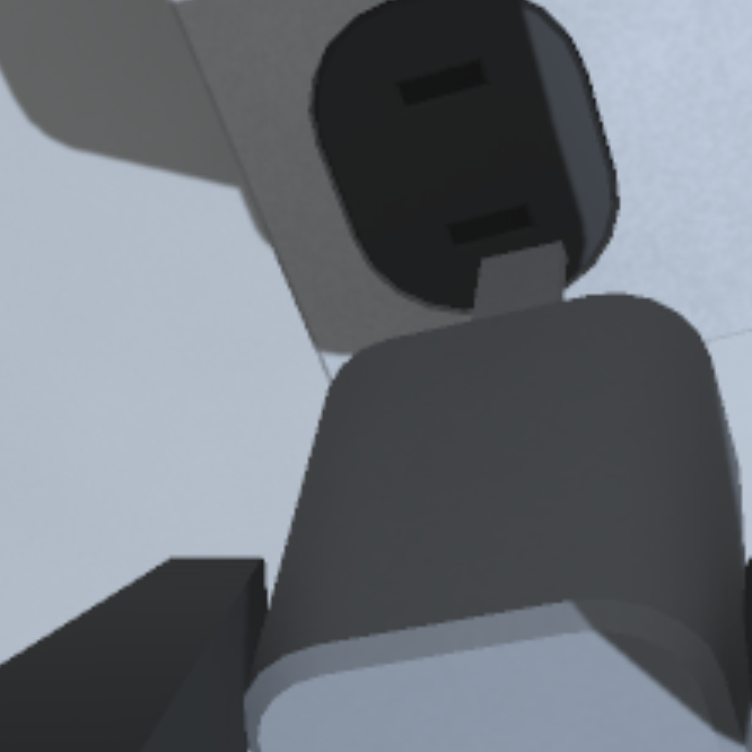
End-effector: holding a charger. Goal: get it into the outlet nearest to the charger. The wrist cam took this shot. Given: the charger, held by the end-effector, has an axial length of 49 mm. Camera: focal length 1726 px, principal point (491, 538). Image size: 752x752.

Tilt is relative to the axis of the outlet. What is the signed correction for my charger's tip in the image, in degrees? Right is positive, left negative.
-2°
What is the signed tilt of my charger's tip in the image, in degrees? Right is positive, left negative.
2°
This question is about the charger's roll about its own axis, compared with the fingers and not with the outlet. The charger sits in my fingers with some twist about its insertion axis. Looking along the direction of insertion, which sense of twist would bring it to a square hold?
Clockwise
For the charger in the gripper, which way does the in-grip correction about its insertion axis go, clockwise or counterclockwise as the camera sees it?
clockwise
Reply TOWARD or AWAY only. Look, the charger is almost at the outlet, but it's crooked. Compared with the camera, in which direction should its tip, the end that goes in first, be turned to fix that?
AWAY
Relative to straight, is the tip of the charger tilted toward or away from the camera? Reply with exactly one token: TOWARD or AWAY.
TOWARD
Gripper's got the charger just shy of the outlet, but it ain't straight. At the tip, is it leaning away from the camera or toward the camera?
Toward
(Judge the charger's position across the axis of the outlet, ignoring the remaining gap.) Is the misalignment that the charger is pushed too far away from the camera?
Yes
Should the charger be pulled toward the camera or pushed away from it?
pulled
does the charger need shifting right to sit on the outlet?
no
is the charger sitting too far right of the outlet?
yes
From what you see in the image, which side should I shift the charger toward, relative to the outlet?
The left
